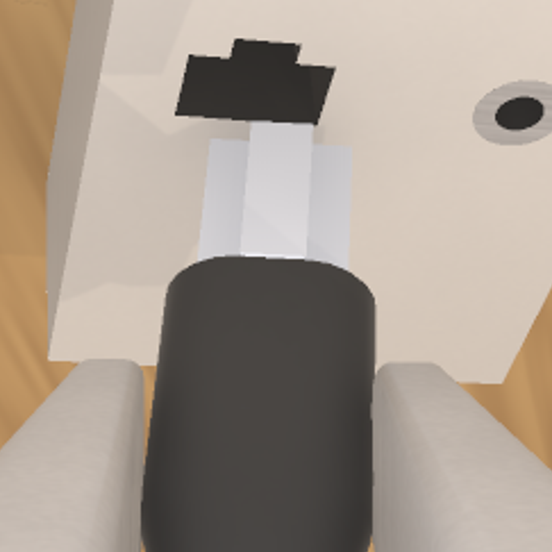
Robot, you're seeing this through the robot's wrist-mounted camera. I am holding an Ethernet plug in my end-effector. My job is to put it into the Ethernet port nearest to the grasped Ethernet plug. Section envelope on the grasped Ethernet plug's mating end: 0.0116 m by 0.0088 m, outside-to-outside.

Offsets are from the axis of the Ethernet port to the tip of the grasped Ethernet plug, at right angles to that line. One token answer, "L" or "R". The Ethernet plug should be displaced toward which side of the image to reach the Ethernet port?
L

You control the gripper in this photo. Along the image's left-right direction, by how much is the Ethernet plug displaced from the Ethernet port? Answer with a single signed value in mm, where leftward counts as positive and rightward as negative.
-1 mm

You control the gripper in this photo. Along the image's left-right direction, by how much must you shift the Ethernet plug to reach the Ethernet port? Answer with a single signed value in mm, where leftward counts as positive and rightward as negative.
+1 mm

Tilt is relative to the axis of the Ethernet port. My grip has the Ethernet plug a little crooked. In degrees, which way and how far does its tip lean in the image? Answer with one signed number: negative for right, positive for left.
-7°

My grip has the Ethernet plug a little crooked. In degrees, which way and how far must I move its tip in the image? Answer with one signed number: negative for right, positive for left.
7°

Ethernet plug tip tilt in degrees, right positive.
7

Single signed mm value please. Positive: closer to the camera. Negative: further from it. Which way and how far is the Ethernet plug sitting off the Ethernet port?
-6

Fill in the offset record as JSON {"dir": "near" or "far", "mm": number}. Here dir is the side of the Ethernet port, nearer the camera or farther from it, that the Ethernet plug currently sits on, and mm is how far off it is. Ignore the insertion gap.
{"dir": "far", "mm": 6}

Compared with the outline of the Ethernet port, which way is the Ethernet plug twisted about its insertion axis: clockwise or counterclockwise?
It's twisted counterclockwise.

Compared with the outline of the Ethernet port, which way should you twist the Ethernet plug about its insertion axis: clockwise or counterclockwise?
Twist it clockwise.

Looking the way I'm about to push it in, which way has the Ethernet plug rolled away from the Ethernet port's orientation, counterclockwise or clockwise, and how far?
Counterclockwise, 10°.

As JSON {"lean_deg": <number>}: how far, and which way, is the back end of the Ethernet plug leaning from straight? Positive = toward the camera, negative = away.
{"lean_deg": 5}
